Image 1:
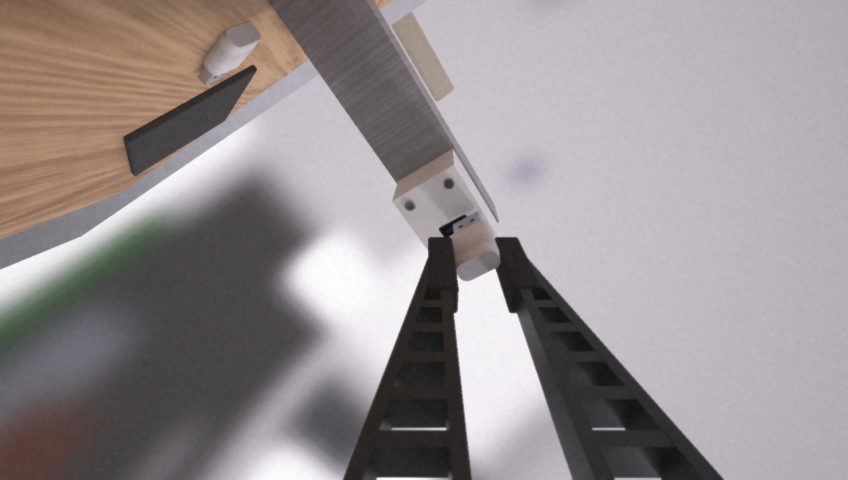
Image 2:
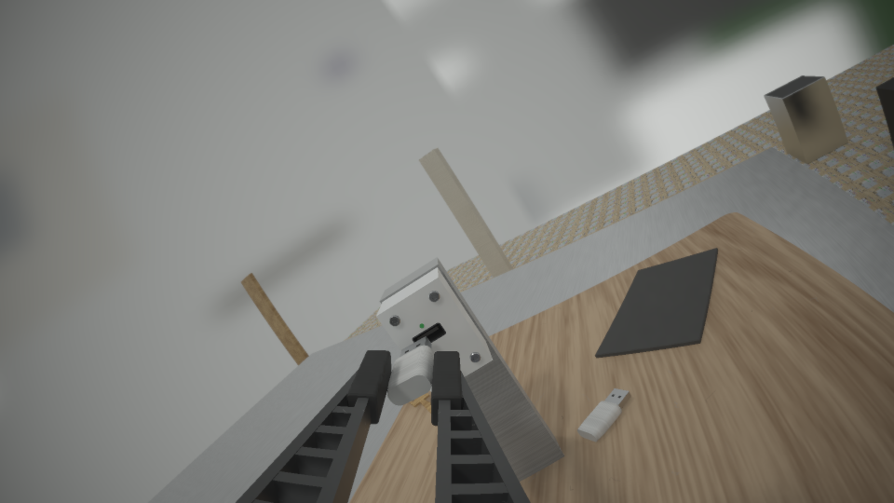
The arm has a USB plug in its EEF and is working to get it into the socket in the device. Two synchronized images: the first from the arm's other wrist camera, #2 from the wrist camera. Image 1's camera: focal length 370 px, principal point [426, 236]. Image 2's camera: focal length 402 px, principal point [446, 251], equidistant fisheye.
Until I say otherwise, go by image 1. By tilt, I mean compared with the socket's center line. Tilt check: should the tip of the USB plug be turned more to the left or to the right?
right
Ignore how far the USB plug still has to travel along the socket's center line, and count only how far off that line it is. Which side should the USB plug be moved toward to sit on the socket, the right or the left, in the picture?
left
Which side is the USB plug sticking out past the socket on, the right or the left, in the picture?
right
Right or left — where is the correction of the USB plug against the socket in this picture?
Left
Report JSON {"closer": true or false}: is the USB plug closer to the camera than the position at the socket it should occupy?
{"closer": true}
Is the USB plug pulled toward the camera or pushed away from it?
pulled
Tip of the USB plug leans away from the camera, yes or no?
Yes
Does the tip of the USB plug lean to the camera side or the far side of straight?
It leans to the far side, by 2°.
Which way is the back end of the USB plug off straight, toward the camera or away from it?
Toward the camera, by 2°.
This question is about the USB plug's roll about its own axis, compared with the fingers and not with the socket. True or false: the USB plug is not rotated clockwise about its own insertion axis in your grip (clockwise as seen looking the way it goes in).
True
